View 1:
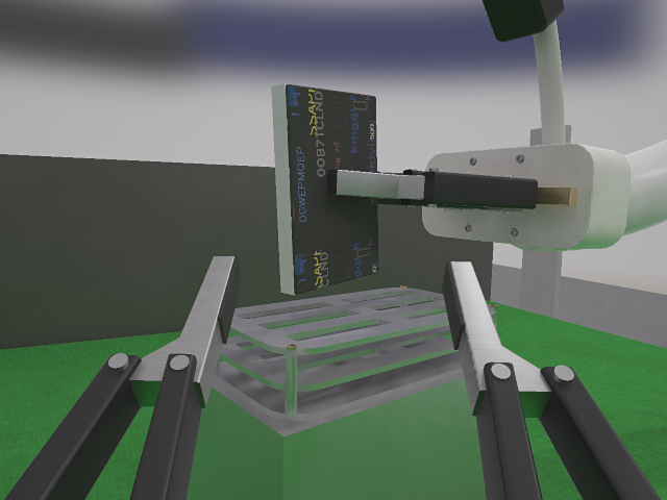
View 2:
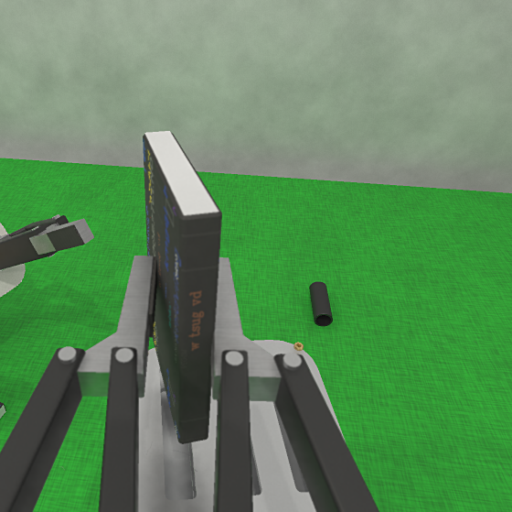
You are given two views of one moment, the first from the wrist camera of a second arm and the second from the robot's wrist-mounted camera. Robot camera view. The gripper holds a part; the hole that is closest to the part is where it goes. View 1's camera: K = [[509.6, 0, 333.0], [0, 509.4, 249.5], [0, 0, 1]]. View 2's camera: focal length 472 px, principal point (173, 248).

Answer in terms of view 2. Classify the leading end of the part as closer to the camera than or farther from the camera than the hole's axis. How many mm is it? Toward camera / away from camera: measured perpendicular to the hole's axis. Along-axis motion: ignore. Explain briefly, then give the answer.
View 2: leading end at (175, 376), hole at (176, 424)
View 1: leading end at (333, 281), hole at (341, 328)
Let g be the gap along the axis, d the offset away from view 2's camera, and s the offset to the right in view 2
s ≈ -0.4 mm
In view 2 it looks 17.4 mm out along the axis: 0.54 g + 0.84 d = 17.4
In view 1 it looks 22.2 mm out along the axis: 0.97 g - 0.15 d + 0.21 s = 22.2
Solving: g = 23.8 mm, d = 5.4 mm
Answer: Farther, 5.4 mm
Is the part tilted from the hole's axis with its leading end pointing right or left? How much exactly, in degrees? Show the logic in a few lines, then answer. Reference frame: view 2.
Leading end at (175, 376)
50 mm back along its center line: (175, 272)
If it were straight, that would be at (176, 279)
The difference has a component of 1.3 px left
At about 3.04 px/mm, that's 1.3 / 3.04 = 0.4 mm
Its tail end leans asin(0.4 / 50) = 0° that way
Answer: 0°
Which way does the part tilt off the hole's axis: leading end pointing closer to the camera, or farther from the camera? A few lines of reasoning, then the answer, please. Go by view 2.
If it were straight, the part would be seen about 38° from end-on
It's seen about 42° from end-on
Its tail end leans 42 - 38 = 4° farther from the camera, so its leading end points closer to the camera
Answer: Closer
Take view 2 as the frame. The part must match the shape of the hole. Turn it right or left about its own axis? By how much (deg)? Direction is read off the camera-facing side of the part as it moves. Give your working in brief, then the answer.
Across its leading end, its midline runs from (164, 378) to (187, 374)
Matched to the hole, that would run from (164, 377) to (187, 376)
So it's rolled about 9° right
Answer: Left, 9°
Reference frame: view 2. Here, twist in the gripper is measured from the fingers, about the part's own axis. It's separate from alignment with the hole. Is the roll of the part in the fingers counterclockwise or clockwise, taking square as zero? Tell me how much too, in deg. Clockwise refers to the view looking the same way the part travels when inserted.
Counterclockwise, 14°
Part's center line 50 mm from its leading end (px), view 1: (330, 176)
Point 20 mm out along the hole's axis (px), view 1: (342, 288)
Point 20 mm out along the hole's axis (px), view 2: (176, 394)
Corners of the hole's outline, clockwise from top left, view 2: (159, 366), (184, 365), (197, 498), (165, 500)
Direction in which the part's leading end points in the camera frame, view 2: [0.00, 0.84, 0.55]
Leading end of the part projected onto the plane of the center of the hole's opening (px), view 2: (175, 412)
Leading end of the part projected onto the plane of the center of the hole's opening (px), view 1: (332, 330)
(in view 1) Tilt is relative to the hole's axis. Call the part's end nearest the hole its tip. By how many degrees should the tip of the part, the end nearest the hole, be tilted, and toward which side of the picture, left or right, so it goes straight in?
3° to the left
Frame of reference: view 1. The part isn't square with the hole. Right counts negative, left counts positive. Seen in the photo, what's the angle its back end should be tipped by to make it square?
-3°
